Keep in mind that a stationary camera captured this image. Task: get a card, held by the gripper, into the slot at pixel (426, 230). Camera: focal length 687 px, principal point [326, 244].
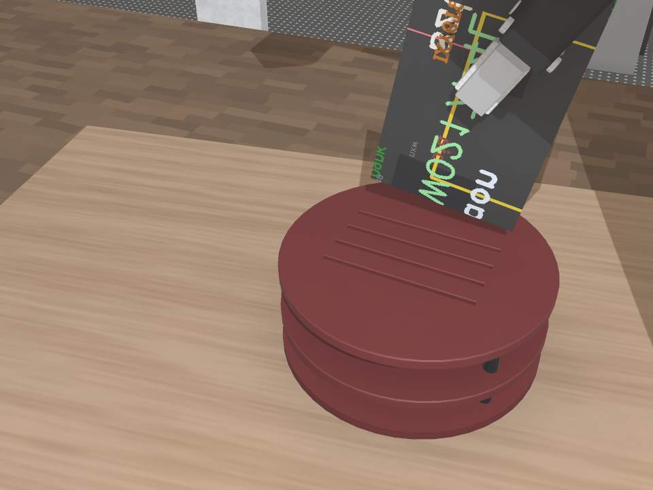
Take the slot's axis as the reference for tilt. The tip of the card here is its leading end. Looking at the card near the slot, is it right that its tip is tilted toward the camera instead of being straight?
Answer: No
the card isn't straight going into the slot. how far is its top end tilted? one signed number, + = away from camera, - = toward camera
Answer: -3°
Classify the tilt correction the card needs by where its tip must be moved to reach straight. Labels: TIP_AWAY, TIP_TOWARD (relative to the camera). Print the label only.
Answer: TIP_TOWARD
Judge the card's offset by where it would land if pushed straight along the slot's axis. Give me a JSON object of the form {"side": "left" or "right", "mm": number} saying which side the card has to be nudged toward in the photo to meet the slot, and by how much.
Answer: {"side": "left", "mm": 4}
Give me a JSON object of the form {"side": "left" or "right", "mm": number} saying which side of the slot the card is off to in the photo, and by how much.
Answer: {"side": "right", "mm": 4}
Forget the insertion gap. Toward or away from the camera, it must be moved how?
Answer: Toward the camera
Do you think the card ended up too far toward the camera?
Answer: No
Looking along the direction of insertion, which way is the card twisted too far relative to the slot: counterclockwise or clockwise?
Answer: counterclockwise
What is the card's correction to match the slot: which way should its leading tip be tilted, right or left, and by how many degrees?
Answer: Right, 10 degrees
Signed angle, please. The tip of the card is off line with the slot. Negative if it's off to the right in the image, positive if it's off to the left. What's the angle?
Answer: 10°
